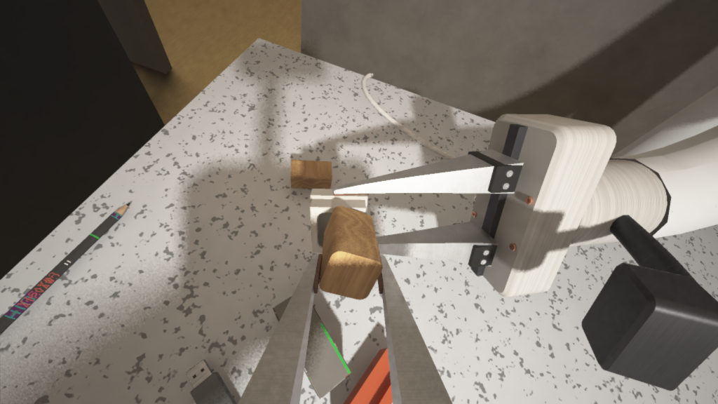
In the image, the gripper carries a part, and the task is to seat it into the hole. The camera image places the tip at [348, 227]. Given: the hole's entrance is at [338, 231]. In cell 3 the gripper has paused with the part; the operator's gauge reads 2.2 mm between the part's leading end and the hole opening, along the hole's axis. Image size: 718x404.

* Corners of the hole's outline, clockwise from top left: [316, 213], [359, 213], [358, 248], [318, 248]
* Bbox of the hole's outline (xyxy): [316, 213, 359, 248]
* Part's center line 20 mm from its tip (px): [349, 248]
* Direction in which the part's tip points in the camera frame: [-0.06, -0.44, 0.89]
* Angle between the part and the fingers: 5°
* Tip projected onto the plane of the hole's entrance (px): [348, 225]
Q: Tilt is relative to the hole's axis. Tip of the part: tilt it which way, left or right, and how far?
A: 2° to the right
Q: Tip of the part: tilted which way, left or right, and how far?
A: 2° to the left
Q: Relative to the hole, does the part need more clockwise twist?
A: No.
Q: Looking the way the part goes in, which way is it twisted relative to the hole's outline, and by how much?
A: Clockwise, 20°
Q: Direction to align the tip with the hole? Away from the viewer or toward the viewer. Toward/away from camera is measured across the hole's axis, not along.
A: Away
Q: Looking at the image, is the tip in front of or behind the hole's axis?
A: In front
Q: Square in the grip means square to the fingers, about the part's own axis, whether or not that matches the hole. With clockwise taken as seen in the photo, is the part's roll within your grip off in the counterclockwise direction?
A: No
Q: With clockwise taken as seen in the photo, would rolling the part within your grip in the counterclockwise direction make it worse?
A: No
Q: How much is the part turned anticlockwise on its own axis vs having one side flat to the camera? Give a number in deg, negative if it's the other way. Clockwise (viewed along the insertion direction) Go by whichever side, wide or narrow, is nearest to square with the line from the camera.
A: -23
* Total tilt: 2°
